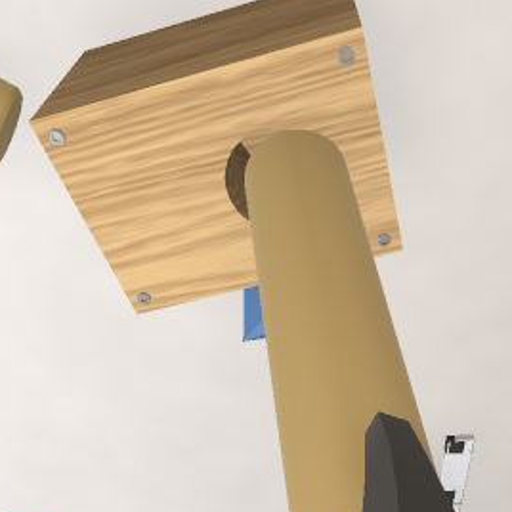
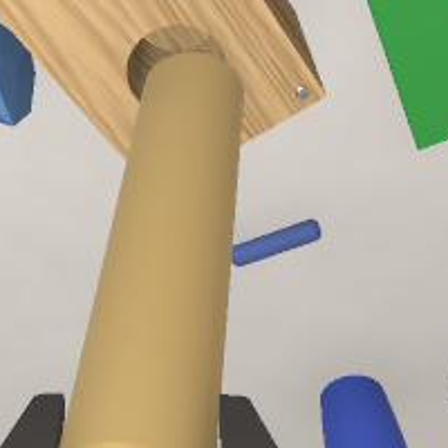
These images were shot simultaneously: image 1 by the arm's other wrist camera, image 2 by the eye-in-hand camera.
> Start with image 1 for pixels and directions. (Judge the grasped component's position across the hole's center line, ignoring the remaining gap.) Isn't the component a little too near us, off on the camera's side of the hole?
Yes

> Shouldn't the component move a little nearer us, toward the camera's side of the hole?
No

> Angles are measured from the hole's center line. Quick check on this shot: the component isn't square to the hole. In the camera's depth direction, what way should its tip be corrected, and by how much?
Away from the camera, 9.6°

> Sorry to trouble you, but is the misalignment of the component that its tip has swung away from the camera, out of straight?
No

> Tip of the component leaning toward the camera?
Yes

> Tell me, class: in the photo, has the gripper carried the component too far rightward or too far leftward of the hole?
It has carried it too far rightward.

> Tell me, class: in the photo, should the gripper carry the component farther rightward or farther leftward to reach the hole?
It should carry it farther leftward.

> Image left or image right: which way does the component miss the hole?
Image right

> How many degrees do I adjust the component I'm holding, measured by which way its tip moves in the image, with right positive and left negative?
7.1°

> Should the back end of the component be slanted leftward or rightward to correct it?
It should be slanted leftward.

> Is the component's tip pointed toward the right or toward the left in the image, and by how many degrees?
Toward the left, 7.1°
